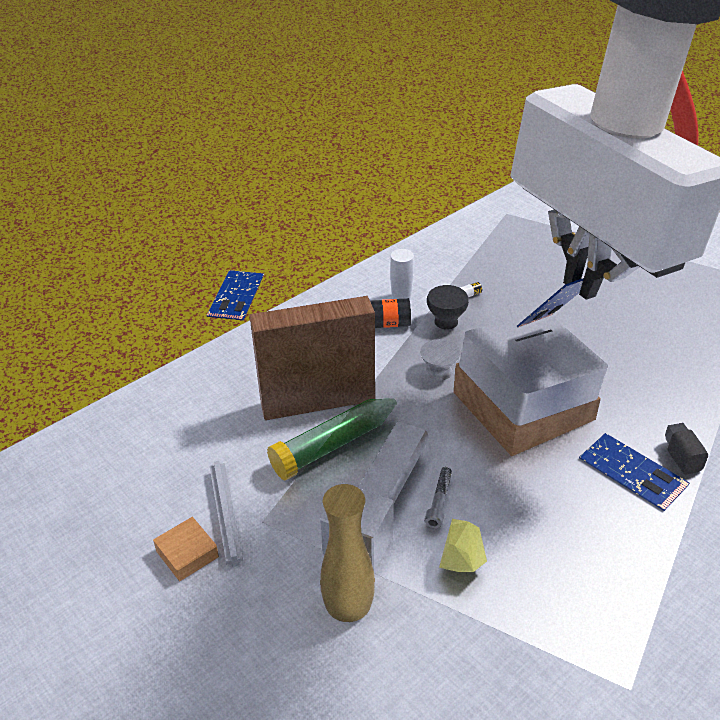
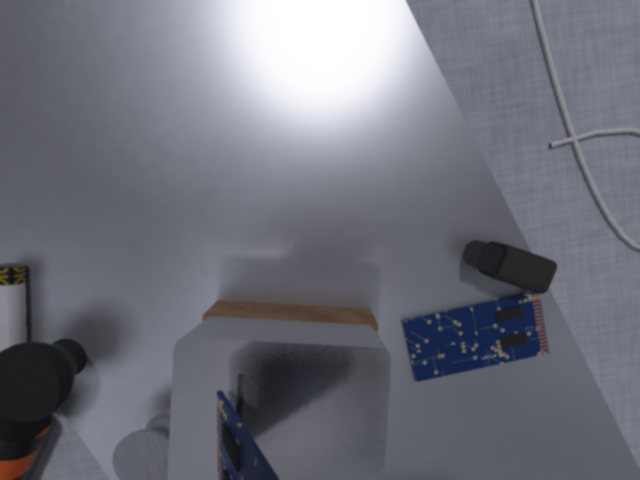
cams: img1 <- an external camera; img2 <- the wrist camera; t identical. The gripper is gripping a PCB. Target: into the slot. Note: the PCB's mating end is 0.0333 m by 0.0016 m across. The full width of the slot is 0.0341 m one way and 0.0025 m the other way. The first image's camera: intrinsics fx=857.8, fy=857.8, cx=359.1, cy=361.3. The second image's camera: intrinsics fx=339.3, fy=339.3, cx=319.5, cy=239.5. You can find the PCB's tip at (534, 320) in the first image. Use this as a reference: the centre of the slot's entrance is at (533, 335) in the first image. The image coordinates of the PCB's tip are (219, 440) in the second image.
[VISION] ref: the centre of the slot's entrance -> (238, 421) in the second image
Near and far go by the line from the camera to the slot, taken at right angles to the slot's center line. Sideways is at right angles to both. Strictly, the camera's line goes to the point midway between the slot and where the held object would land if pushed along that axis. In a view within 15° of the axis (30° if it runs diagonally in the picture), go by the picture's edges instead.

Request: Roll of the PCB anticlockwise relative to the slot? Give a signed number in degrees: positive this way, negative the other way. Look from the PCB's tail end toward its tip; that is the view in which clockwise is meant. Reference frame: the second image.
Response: 4
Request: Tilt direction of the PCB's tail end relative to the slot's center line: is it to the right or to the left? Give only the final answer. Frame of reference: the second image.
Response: right
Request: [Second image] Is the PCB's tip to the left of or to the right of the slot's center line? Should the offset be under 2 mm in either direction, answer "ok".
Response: left
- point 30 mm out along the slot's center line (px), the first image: (542, 302)
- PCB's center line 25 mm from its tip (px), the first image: (551, 306)
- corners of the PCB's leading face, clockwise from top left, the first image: (516, 325), (551, 313), (552, 315), (517, 327)
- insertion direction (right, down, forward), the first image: [-0.08, 0.78, 0.62]
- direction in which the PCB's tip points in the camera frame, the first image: [-0.30, 0.36, 0.88]
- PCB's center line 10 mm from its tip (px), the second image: (228, 459)
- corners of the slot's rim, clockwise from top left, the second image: (237, 373), (244, 374), (239, 469), (232, 469)
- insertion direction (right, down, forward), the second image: [0.00, -0.02, 1.00]
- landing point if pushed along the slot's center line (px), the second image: (229, 420)
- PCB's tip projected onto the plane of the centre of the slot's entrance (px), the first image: (531, 332)
